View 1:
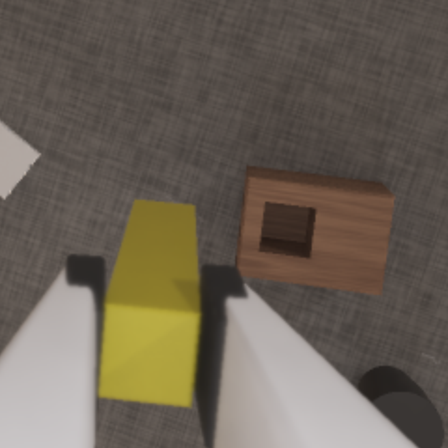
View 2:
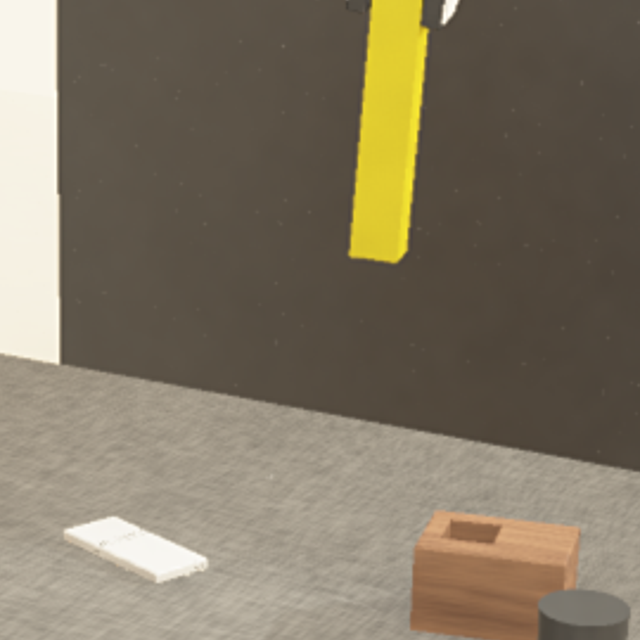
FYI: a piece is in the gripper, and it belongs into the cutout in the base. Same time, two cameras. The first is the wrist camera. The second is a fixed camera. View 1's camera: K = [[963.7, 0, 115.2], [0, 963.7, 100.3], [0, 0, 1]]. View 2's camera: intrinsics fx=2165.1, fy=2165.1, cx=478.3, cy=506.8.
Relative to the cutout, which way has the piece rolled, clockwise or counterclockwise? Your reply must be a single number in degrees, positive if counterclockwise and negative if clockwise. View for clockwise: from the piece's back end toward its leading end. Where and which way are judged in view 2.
1

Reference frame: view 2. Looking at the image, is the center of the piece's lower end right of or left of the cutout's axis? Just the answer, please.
Left

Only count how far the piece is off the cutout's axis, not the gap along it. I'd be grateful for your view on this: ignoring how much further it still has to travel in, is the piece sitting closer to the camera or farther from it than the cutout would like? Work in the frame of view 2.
farther

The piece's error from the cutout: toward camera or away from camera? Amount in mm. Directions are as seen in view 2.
Away from camera, 18.4 mm.

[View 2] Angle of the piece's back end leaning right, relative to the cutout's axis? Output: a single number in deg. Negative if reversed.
3

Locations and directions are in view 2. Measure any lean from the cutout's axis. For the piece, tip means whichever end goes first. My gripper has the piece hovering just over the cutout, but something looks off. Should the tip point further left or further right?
Further right.

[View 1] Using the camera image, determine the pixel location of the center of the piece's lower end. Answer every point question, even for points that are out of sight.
(162, 231)

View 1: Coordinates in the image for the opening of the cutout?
(287, 229)

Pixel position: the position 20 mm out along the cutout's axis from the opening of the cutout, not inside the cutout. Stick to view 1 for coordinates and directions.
(291, 243)

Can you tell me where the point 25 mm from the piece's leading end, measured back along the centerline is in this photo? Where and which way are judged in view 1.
(159, 255)

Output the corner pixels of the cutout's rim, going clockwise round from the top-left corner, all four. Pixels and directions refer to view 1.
(264, 201), (316, 208), (310, 258), (258, 251)

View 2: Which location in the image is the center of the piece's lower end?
(377, 254)

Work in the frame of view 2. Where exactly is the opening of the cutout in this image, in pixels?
(471, 531)

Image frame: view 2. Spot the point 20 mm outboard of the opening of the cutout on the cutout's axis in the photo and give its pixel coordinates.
(475, 471)

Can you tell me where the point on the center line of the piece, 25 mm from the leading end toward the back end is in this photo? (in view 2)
(385, 174)

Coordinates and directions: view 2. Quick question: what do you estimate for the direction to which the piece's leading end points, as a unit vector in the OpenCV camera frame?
[-0.11, 0.93, 0.36]

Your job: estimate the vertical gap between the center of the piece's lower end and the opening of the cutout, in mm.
82.6

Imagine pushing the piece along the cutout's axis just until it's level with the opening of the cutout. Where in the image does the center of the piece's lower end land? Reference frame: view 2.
(367, 505)

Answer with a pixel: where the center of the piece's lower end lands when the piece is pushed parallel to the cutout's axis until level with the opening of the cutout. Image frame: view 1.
(180, 180)

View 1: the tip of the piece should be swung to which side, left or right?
right
